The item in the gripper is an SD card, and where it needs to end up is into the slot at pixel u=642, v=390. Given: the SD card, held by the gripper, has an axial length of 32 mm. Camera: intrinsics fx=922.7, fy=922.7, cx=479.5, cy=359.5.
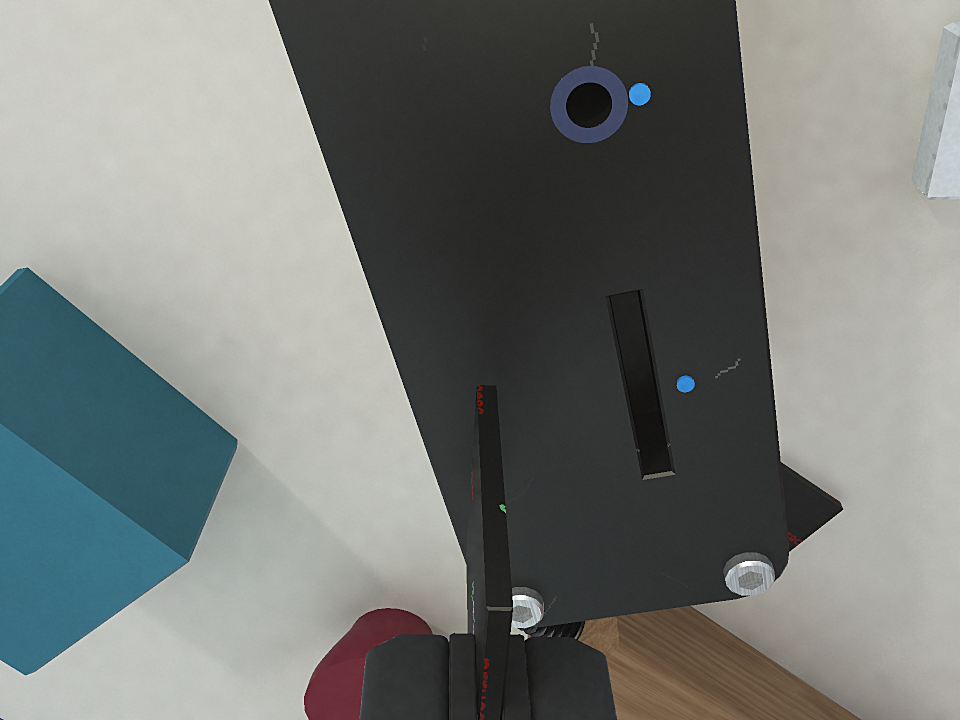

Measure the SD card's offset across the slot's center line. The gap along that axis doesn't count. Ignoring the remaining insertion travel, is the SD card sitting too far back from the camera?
Yes.

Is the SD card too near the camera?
No

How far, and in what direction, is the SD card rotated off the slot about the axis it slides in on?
17.1 degrees clockwise

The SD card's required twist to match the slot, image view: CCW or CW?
CCW

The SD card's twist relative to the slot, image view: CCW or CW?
CW

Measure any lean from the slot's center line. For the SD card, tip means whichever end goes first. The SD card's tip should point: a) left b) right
b

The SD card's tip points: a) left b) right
a

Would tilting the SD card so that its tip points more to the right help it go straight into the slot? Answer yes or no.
yes

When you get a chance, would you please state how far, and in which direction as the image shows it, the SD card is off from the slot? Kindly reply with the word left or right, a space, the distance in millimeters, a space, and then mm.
left 18.9 mm
